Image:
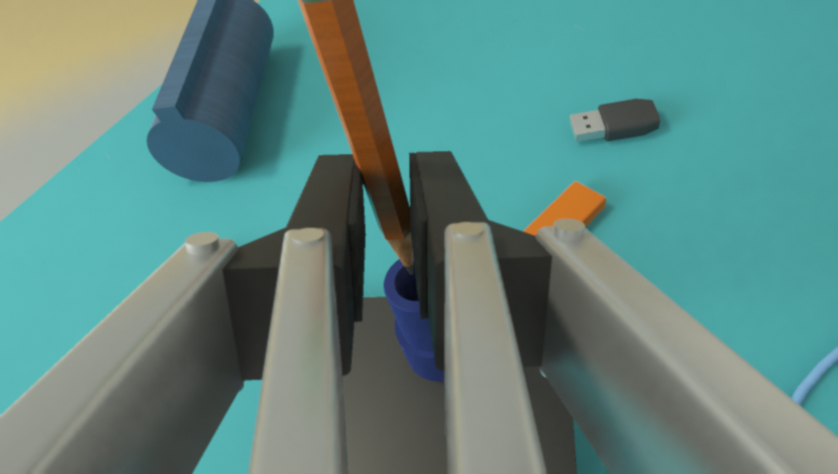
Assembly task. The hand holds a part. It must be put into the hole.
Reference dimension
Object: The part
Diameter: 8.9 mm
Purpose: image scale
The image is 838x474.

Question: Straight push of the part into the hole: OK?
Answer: Yes. It's lined up and straight, so push it straight in.
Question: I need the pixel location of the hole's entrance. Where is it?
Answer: [417, 280]
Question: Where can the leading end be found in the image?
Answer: [411, 273]
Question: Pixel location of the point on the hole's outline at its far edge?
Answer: [411, 262]
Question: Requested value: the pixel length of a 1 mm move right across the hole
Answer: 3.7
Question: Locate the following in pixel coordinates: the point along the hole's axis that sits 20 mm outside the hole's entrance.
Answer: [402, 236]
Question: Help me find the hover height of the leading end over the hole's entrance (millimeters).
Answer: 3 mm
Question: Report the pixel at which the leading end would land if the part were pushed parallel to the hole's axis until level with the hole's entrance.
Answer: [413, 279]
